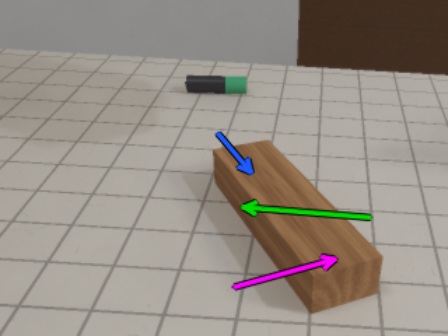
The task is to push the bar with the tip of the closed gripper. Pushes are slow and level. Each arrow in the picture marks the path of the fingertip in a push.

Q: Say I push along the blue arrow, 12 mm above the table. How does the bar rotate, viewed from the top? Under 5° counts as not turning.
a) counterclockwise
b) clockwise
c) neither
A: c
